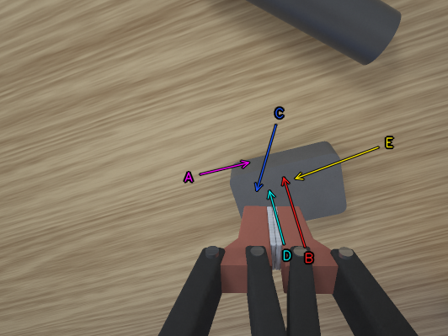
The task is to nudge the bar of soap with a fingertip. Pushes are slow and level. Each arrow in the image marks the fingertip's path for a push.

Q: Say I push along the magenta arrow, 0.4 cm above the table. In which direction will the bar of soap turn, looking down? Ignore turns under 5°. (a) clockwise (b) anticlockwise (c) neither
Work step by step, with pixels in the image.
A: The push goes from (200, 174) to (248, 162).
In the image, it goes mostly right.
The center of mass is at (287, 187). Projected to the push's height, it's at (286, 182).
The push's line passes above the center of mass.
Pushing right, above the center of mass, turns it clockwise.
Answer: a
